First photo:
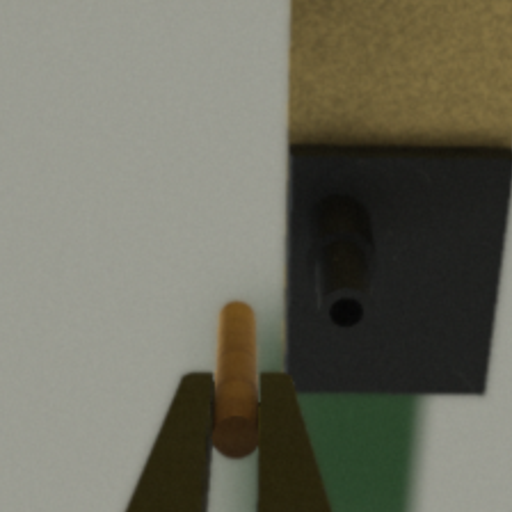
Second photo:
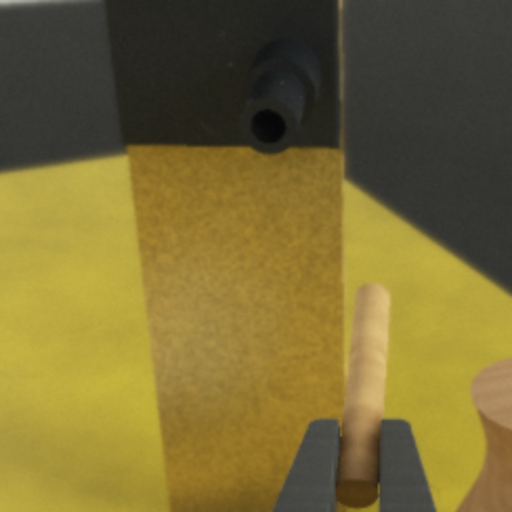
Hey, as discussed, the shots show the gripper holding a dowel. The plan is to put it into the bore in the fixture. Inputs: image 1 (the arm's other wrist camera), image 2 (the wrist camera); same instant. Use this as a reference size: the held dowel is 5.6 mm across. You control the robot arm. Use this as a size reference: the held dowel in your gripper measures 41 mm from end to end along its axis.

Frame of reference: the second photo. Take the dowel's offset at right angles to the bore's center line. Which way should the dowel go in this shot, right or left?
It should go left.

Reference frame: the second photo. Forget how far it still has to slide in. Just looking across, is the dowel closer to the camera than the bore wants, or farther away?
farther away

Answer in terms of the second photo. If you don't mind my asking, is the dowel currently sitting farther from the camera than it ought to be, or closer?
farther

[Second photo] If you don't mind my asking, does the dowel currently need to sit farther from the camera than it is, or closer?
closer

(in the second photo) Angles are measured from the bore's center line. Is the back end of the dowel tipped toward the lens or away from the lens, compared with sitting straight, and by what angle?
Away from the lens, 11.0°

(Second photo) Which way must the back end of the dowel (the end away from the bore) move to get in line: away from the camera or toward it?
Toward it
